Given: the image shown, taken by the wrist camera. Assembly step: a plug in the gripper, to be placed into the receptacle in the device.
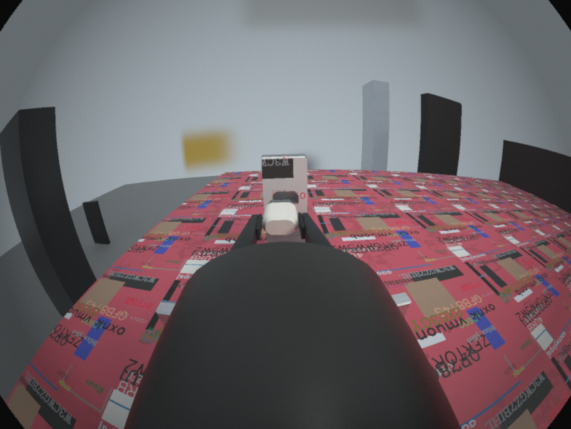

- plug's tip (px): (280, 205)
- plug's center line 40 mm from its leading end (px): (280, 222)
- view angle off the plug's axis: 17 degrees
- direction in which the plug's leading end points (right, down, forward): [-0.02, -0.33, 0.94]

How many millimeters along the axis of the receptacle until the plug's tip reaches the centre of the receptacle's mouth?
Hard to tell from this far: about 3 to 24 mm. A closer look would settle it.
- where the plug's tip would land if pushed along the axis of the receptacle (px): (280, 201)
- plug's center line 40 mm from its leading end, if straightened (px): (281, 224)

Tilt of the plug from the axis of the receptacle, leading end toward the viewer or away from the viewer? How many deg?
away, 2 degrees

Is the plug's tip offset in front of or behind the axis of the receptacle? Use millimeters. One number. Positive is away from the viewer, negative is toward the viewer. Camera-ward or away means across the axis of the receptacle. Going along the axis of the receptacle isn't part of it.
3

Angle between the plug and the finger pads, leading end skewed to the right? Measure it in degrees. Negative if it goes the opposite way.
1
